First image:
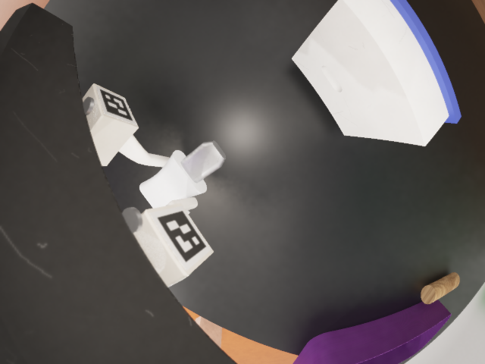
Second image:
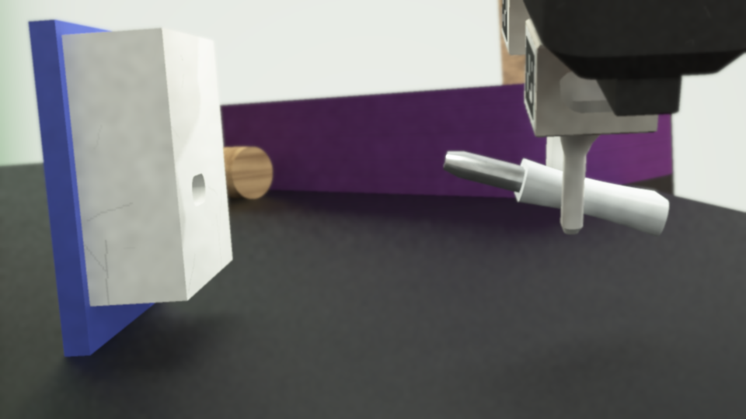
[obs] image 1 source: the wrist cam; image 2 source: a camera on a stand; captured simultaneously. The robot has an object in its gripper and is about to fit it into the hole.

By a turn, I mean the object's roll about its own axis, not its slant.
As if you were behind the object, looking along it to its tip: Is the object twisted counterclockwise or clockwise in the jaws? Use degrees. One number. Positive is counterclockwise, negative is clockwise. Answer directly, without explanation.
-16.8
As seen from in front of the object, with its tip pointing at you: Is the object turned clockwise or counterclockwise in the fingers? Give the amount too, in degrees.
16.8° counterclockwise
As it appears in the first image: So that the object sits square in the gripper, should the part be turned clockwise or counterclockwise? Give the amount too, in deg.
16.8° clockwise
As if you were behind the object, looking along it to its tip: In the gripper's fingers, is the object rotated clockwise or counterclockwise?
clockwise
